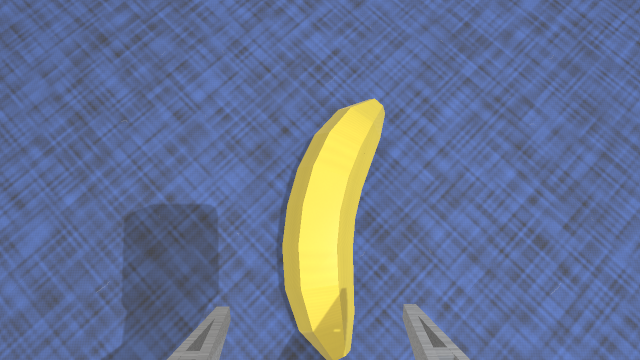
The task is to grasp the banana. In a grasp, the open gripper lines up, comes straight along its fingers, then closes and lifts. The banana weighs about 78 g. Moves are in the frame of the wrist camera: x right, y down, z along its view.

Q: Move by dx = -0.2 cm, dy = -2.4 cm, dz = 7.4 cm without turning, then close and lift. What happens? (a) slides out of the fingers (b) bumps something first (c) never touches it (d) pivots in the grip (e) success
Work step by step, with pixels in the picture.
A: Open fingertips: [262, 211] and [365, 210]
Their height above the table: 1.1 cm
Way in: clear.
The fingers overlap it by 2.3 cm from their tips.
Width at the pads: 3.5 cm
Once gripped, the pads press on it about 10° from head-on.
Weight: about 78 g
Center of mass: [330, 213]
The pads can hold that.
Answer: e
